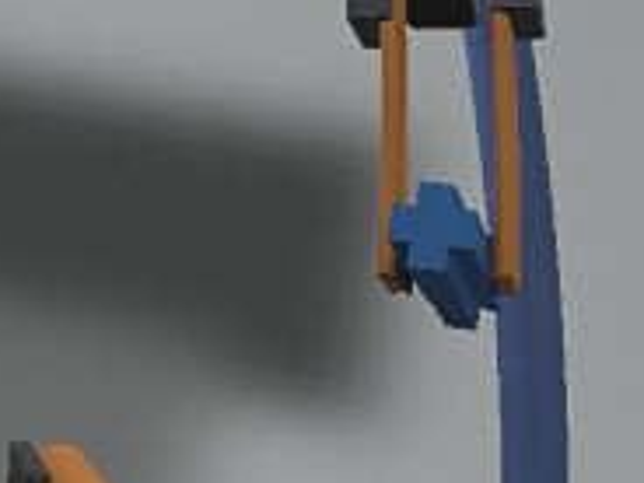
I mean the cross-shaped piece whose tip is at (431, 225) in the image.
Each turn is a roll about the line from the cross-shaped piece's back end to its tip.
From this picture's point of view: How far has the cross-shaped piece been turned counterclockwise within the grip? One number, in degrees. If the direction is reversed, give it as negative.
-6
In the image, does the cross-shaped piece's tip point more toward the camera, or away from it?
toward
